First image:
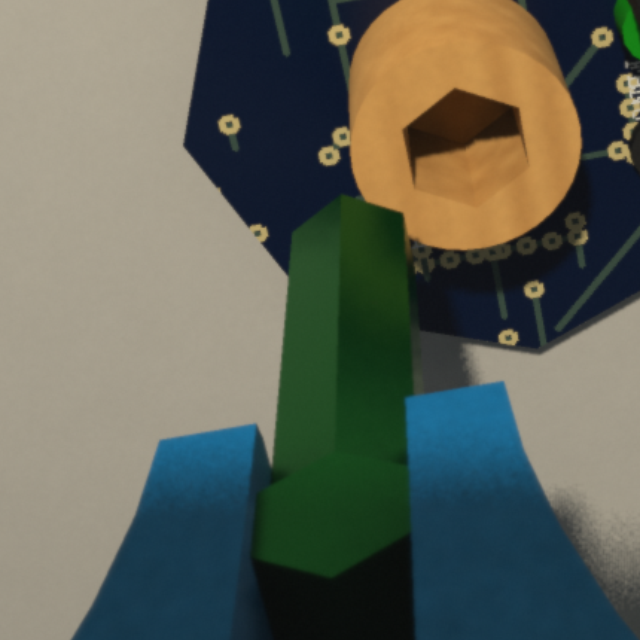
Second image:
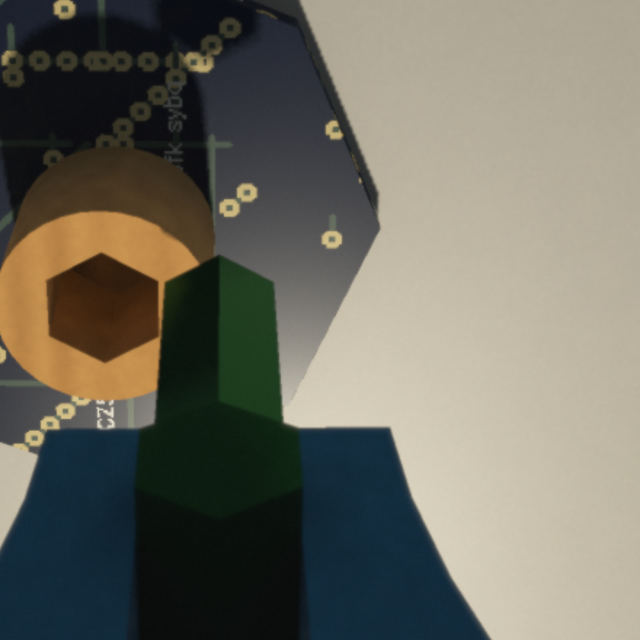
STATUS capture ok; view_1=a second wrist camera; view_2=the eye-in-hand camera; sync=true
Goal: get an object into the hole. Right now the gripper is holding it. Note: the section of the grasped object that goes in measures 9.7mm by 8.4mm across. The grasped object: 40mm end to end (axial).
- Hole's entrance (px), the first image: (466, 148)
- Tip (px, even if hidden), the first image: (354, 246)
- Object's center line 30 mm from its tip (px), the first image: (352, 513)
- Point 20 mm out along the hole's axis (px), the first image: (492, 284)
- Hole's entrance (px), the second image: (103, 308)
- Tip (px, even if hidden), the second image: (219, 305)
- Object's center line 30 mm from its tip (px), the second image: (218, 574)
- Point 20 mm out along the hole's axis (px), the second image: (76, 458)
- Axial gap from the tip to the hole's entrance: 5.5 mm
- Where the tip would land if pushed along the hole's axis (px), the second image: (220, 270)
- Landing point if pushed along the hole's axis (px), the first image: (353, 211)
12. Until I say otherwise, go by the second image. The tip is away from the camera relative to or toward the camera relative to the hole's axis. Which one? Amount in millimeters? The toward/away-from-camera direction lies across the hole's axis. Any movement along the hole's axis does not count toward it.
Toward, 4.6 mm
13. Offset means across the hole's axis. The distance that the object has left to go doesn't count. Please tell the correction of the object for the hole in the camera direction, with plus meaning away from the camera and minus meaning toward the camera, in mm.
+4.6 mm
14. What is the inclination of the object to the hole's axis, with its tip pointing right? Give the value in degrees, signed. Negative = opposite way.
-1
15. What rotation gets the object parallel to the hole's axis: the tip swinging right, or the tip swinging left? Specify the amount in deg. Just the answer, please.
Right, 1°
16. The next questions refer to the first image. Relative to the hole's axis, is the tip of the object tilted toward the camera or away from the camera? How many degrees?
0°
